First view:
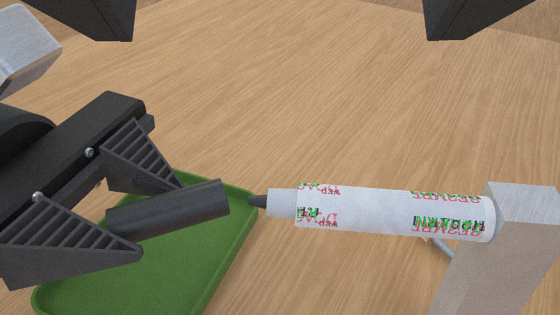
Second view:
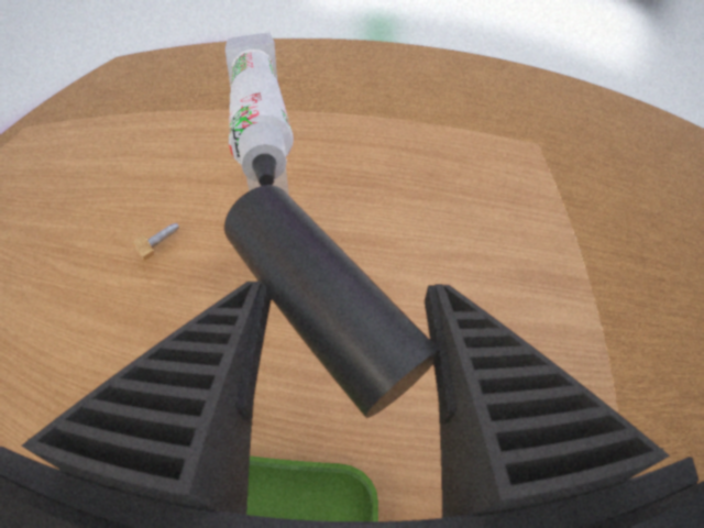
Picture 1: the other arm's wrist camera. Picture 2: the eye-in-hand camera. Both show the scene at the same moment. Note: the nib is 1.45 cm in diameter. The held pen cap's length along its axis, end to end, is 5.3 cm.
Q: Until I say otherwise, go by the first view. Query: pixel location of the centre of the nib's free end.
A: [248, 200]
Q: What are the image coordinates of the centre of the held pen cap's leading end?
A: [224, 196]
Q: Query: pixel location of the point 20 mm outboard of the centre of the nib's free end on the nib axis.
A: [206, 197]
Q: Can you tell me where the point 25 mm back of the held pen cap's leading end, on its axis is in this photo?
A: [173, 210]
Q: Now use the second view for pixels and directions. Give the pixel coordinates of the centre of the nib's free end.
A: [266, 180]
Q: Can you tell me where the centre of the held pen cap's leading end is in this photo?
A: [257, 216]
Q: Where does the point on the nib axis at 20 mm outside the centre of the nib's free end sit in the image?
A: [273, 228]
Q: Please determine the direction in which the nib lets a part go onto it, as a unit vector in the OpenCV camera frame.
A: [-0.25, -0.73, 0.64]
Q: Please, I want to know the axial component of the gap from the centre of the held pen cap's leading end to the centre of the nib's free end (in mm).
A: 12.0 mm
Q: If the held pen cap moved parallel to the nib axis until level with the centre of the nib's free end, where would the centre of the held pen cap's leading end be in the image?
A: [254, 189]
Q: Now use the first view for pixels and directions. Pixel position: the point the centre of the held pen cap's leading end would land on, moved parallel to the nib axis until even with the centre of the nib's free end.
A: [249, 198]
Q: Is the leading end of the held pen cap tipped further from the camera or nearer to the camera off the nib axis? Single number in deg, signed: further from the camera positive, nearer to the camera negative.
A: 14
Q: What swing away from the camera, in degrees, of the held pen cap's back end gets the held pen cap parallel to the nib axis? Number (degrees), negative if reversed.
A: 14
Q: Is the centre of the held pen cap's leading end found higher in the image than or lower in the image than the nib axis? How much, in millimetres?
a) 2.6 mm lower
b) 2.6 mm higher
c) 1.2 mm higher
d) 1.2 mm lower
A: c
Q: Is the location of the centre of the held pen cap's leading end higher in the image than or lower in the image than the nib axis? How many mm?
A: higher, 1.2 mm
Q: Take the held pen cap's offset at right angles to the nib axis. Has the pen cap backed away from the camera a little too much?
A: Yes
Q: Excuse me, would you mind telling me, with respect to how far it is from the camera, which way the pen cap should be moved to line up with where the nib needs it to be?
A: Nearer the camera
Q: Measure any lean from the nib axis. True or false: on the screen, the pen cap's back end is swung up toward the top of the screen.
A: False
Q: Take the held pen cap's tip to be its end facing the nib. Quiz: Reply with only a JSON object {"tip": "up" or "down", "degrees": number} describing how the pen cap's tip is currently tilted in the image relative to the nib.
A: {"tip": "up", "degrees": 21}
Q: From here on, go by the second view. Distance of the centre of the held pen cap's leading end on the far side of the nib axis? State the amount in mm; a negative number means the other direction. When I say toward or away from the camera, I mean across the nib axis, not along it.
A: 2.1
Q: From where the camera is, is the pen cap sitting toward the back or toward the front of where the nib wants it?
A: back
